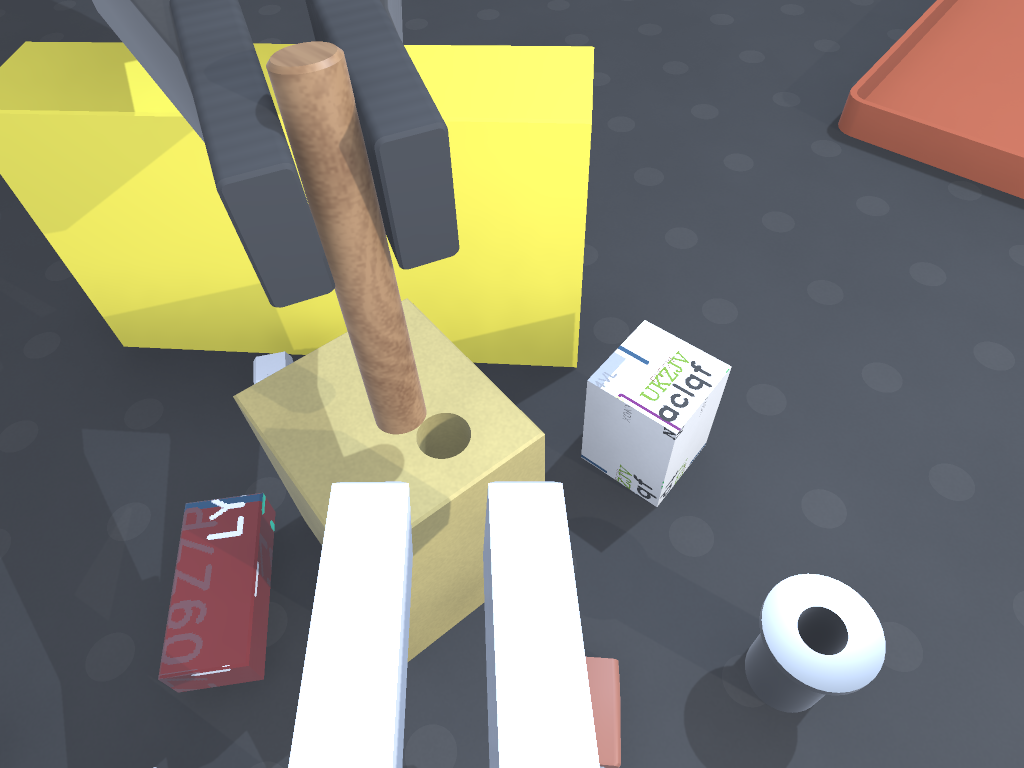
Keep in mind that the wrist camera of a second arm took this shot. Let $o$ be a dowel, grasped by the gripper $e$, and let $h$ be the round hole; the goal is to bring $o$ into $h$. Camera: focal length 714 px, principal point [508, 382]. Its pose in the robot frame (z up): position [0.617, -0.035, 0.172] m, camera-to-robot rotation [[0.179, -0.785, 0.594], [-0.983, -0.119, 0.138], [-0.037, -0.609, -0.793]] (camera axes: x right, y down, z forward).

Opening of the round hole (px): [443, 435]
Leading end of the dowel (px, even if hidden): [401, 417]
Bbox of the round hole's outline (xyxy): [416, 412, 471, 458]
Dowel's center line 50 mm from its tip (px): [332, 159]
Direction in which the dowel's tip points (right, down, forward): [0.08, 0.71, 0.69]
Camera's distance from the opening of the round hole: 14.0 cm
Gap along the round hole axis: 1.0 cm
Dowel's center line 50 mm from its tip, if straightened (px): [339, 190]
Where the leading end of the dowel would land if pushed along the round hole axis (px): [409, 447]
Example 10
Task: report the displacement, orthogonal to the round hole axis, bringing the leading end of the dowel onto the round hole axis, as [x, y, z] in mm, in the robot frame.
[3.7, -5.8, 0.0]
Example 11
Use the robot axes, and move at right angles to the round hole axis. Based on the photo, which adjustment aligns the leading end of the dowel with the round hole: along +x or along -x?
+x
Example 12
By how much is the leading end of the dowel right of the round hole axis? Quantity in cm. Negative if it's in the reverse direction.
-0.7
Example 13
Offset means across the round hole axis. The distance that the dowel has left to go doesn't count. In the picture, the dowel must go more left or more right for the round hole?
More right
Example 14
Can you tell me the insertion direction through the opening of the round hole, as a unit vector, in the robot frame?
[0.00, 0.00, -1.00]
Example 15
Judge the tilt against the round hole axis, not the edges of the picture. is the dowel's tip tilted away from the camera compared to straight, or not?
no
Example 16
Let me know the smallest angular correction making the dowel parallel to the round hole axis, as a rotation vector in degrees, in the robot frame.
[4, -8, 0]
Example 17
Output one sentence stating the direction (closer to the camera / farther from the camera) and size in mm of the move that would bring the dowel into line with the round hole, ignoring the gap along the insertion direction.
Move it 1 mm farther from the camera.
